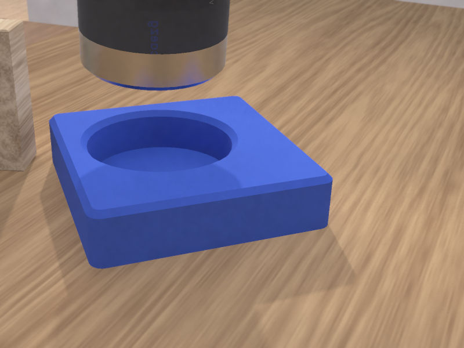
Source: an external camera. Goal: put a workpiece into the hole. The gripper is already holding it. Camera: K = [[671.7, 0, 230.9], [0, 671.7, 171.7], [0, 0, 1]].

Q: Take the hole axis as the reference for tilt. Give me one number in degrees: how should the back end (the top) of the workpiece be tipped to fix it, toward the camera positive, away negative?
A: -6°
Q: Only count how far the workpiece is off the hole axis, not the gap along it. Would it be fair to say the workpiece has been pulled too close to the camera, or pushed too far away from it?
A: pushed
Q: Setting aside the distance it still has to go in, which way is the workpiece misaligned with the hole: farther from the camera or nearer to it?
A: Farther
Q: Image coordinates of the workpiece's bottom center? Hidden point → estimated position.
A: (153, 62)
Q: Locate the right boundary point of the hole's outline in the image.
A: (231, 136)
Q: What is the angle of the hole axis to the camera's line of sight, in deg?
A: 67
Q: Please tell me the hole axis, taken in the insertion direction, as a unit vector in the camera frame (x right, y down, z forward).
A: [-0.03, 0.90, 0.44]
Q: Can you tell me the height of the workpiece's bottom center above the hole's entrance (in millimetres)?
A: 24.3
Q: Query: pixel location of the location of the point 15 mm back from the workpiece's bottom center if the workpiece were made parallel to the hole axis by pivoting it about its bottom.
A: (152, 19)
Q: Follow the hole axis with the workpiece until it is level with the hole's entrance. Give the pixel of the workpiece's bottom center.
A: (154, 128)
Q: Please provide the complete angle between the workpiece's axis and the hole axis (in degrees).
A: 6
